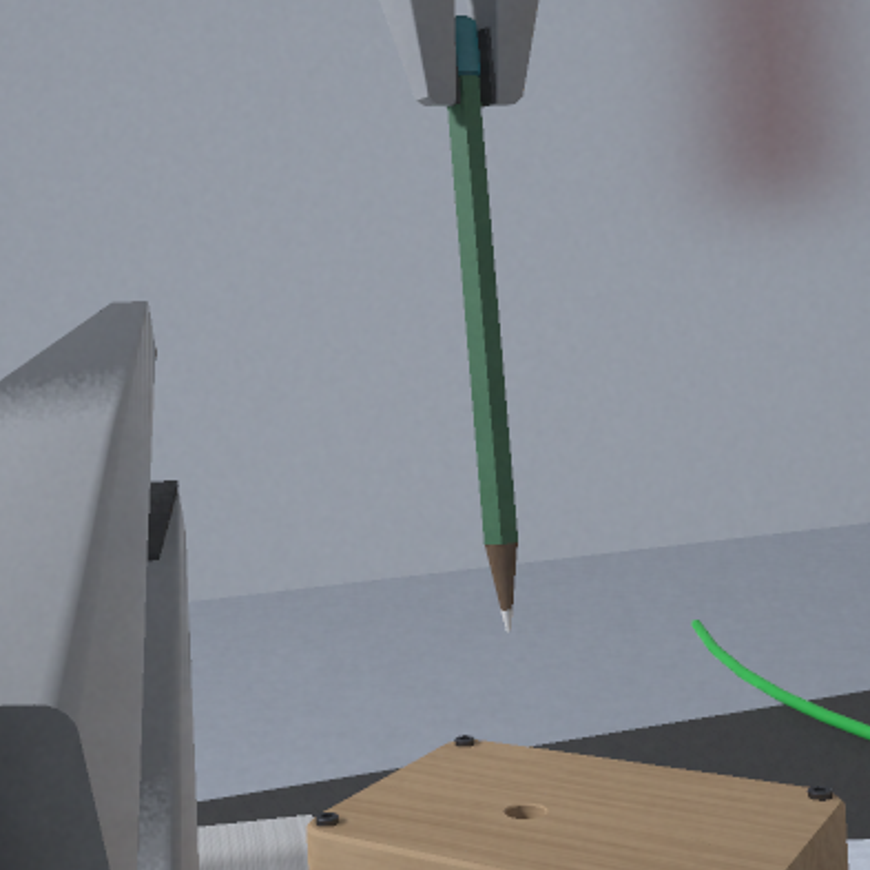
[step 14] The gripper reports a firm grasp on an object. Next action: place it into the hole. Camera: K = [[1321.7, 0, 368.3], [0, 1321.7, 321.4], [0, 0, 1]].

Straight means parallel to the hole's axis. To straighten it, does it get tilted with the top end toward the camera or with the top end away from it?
Top toward
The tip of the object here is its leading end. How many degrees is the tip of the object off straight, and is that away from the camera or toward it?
2°, toward the camera
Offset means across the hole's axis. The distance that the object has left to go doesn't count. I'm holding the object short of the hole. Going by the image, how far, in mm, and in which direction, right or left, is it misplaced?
1.6 mm, left
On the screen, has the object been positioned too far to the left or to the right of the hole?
It has been positioned too far to the left.
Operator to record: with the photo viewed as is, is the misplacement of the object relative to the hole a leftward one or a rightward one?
Leftward
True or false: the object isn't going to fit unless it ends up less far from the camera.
False
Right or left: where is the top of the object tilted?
left
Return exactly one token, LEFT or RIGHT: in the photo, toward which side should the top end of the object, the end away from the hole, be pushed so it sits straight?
RIGHT
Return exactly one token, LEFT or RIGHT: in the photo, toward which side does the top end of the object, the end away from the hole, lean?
LEFT
